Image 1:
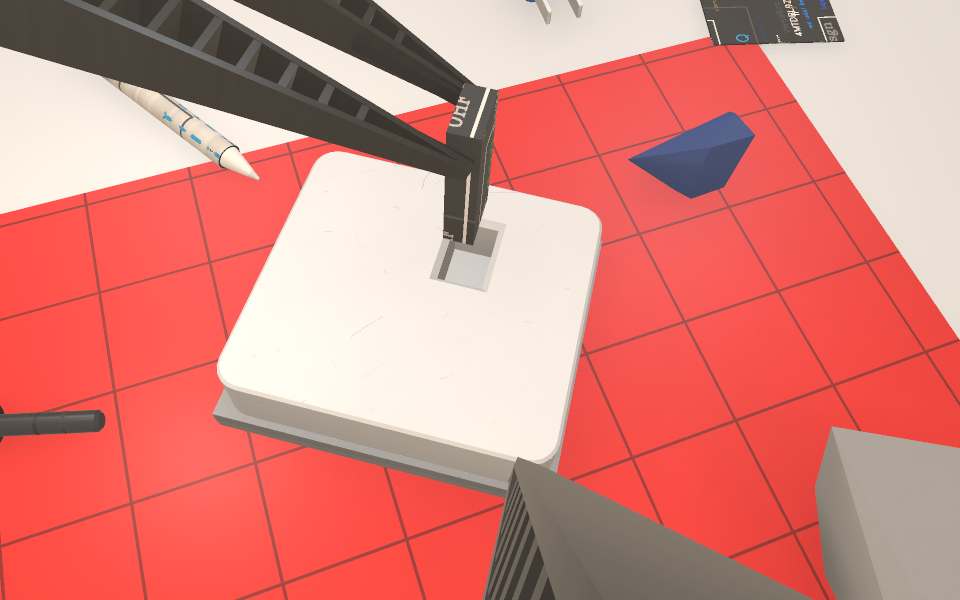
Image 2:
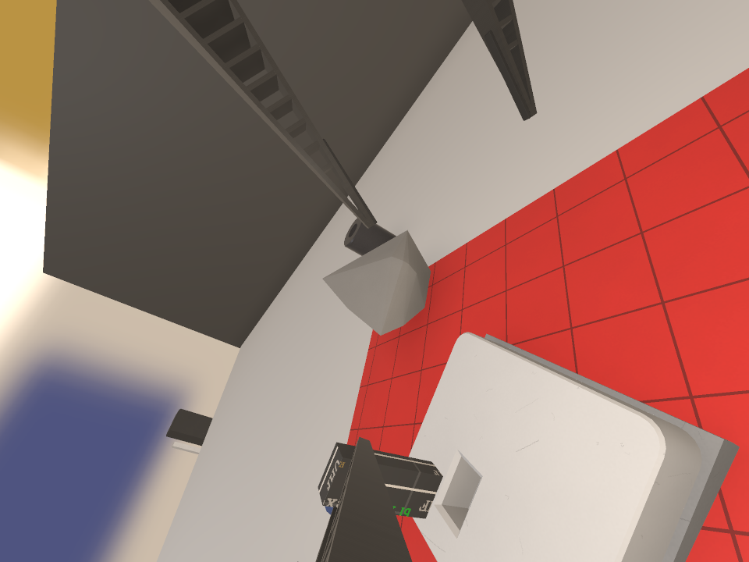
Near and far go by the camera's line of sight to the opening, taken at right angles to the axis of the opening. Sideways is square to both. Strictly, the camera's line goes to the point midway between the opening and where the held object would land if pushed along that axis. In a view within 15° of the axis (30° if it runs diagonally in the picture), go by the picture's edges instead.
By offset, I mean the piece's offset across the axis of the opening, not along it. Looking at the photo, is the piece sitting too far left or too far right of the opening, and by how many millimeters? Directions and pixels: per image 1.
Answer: Too far left, 1.7 mm

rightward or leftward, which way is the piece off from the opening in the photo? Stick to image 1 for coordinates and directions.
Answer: leftward

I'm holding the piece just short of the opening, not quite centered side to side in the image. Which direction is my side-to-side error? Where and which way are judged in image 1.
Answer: Leftward.
